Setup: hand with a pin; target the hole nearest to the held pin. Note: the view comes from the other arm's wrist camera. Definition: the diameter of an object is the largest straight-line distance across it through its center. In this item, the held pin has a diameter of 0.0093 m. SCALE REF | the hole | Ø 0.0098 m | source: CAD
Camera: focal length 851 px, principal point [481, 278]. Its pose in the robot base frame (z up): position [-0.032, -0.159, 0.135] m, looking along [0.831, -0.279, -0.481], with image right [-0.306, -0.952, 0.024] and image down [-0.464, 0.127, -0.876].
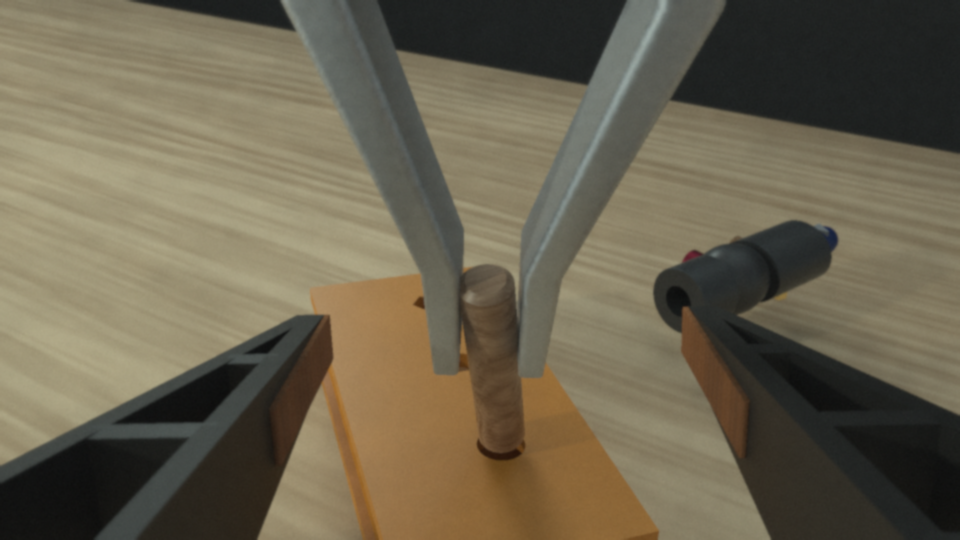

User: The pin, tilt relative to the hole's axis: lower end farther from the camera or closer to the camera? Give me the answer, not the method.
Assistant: farther

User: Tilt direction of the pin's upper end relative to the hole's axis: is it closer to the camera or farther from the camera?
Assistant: closer

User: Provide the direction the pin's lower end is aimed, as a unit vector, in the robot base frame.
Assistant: [0.27, -0.19, -0.94]

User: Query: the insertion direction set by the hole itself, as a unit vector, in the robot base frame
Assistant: [0.00, 0.00, -1.00]

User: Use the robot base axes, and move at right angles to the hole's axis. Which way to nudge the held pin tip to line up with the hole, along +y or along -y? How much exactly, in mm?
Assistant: +y, 0.1 mm

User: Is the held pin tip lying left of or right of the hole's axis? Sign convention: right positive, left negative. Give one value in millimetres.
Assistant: 0.1

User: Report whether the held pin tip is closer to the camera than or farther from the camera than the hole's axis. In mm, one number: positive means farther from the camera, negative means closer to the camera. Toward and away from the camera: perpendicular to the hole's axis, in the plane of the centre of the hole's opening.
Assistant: 0.0

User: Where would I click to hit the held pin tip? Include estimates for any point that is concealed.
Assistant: [501, 435]

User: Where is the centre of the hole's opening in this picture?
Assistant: [501, 444]

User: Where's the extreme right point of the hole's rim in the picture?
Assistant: [525, 445]

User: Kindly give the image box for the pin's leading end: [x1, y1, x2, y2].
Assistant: [485, 421, 518, 450]

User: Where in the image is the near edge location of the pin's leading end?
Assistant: [501, 450]

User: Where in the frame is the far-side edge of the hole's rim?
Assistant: [501, 428]

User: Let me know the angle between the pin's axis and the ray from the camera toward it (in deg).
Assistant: 33°

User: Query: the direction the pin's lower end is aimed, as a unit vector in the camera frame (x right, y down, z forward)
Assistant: [0.07, 0.68, 0.73]

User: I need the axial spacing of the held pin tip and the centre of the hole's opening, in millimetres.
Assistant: 2.1 mm

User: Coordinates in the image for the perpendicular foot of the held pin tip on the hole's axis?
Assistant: [501, 435]

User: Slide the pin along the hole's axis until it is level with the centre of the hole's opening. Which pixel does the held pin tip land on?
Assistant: [501, 444]
